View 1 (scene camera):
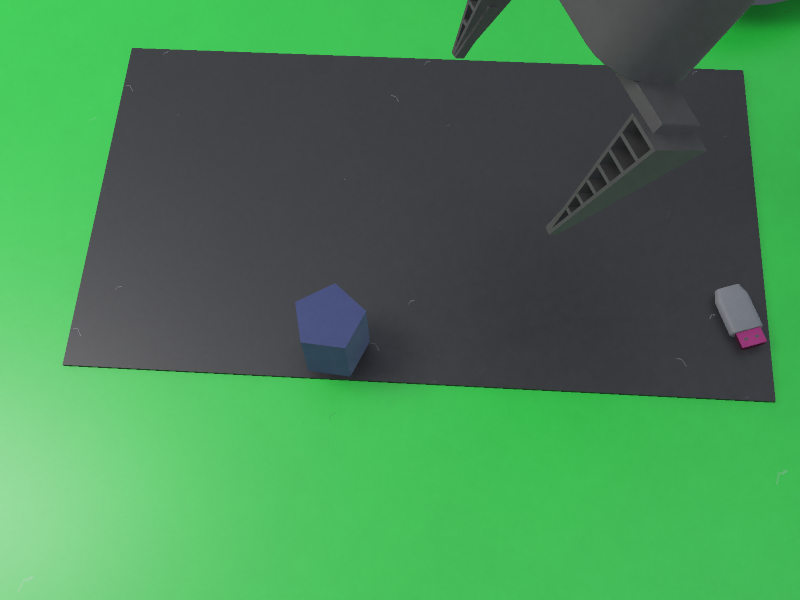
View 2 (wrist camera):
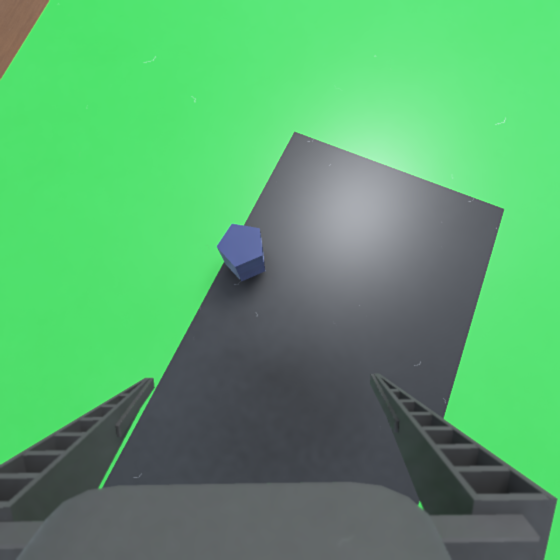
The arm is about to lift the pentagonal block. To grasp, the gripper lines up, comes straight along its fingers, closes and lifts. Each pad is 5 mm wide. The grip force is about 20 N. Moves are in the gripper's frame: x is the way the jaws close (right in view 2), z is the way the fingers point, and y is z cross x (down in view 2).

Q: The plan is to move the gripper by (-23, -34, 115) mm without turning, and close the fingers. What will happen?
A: It slips out as the fingers close.

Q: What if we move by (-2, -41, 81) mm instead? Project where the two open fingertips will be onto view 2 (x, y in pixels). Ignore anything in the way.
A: (190, 264) and (338, 261)

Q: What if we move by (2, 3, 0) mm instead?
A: (158, 387) and (373, 383)

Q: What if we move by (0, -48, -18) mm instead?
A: (123, 293) and (388, 288)

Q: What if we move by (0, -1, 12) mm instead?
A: (163, 368) and (363, 365)

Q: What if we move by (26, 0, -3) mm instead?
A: (209, 385) and (429, 381)

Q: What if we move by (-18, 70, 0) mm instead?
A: (135, 503) and (329, 501)

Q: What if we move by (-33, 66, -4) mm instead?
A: (100, 506) and (300, 503)

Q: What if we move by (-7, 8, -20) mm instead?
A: (121, 425) and (364, 421)
